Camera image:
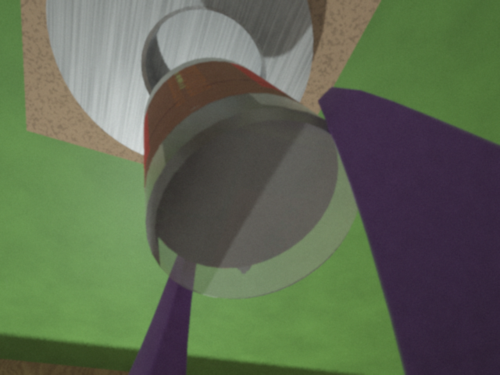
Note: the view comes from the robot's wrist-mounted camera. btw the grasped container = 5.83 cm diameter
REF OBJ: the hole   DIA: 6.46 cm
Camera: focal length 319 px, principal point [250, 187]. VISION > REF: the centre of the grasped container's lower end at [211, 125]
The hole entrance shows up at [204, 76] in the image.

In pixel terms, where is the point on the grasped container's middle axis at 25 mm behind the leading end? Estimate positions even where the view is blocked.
[223, 147]
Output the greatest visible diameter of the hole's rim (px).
123
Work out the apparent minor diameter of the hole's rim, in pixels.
113
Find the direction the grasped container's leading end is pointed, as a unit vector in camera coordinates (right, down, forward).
[-0.28, -0.49, 0.82]
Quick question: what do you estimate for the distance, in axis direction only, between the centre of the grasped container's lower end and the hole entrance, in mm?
47
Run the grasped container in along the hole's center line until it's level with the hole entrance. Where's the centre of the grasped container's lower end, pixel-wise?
[218, 87]
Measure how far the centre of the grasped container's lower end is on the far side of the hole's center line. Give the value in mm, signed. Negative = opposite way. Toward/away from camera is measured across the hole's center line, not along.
4
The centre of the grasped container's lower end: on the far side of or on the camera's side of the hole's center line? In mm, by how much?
4 mm to the far side
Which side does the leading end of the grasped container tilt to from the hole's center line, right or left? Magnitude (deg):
12.9° left
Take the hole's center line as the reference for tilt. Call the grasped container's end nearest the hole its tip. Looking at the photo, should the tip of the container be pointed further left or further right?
It should be pointed further right.
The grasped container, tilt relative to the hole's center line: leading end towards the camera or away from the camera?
away
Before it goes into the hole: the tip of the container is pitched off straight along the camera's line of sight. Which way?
Away from the lens
